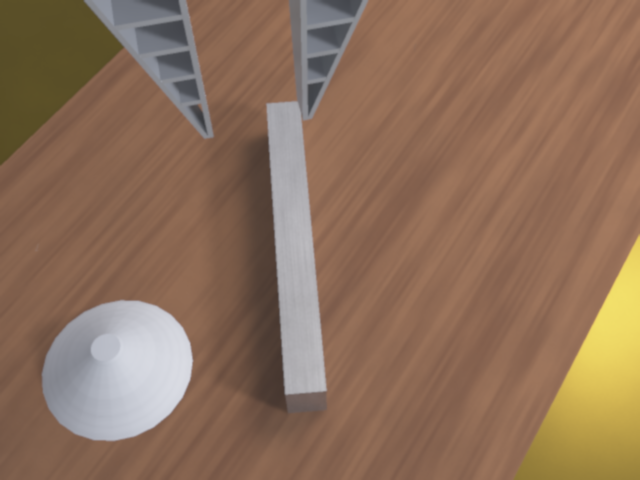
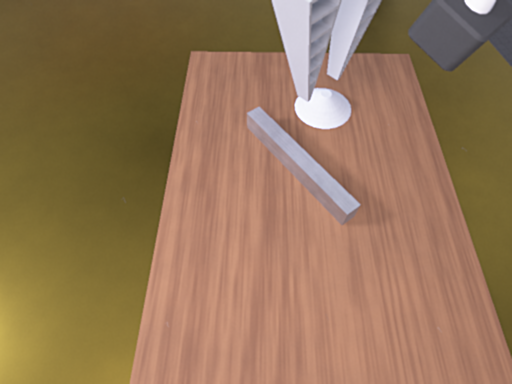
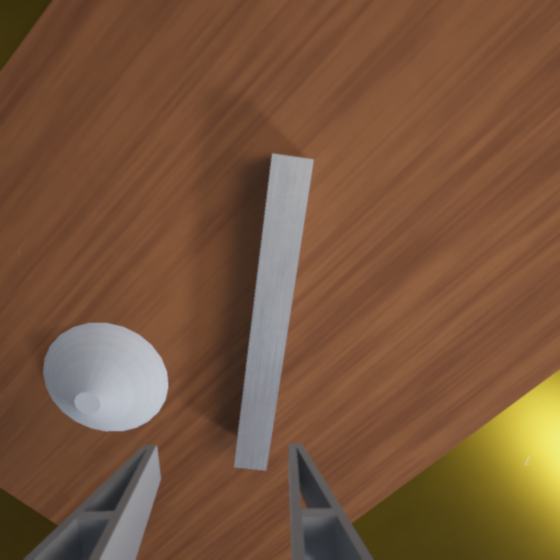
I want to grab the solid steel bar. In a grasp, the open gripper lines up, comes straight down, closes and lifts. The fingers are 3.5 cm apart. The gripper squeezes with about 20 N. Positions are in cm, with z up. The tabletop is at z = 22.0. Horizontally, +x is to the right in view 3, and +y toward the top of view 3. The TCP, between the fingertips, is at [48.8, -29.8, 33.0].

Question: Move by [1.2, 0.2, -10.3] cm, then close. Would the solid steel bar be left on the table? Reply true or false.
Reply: false
